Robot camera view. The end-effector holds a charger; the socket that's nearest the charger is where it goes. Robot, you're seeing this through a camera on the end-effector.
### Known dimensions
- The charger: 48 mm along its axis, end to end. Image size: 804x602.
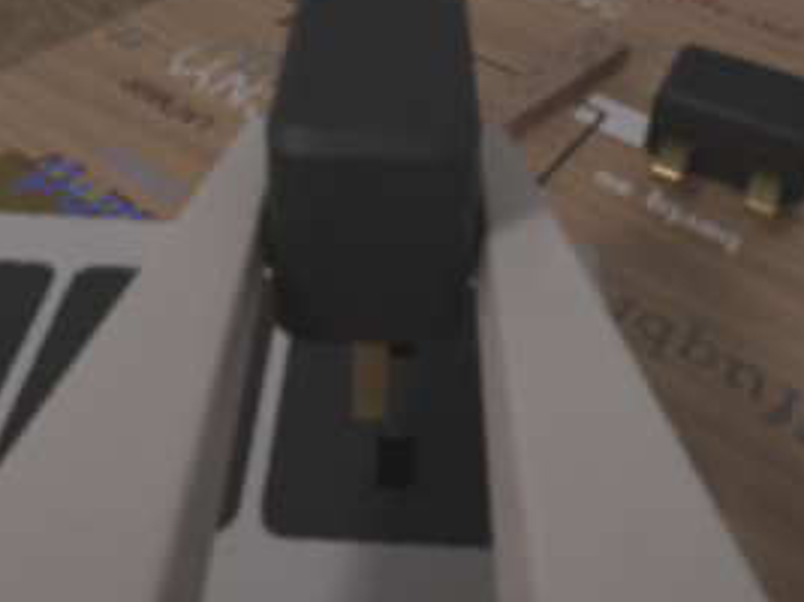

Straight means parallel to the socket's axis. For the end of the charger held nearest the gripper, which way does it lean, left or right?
left
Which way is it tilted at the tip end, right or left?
right
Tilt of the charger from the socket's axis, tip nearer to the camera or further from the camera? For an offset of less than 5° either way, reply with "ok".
ok
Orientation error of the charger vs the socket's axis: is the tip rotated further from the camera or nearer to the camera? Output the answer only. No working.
nearer
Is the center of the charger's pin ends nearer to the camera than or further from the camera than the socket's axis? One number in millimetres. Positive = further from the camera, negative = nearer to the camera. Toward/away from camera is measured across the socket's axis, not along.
-3.9
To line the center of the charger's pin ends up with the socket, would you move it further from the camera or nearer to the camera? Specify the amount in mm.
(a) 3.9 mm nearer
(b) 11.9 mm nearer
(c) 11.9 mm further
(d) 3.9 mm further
d
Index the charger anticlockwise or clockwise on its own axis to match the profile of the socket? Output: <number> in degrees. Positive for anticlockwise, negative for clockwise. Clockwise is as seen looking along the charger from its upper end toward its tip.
-1
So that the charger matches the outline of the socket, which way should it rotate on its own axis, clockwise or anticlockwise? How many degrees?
clockwise, 1°
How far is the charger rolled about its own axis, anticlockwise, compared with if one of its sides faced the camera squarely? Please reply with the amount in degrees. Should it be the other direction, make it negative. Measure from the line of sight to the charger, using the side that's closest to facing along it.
-1
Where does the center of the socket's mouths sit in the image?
(397, 394)
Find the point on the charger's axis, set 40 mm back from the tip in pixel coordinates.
(378, 95)
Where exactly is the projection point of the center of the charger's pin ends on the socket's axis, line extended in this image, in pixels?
(404, 312)
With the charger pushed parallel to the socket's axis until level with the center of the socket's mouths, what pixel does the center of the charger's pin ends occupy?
(368, 415)
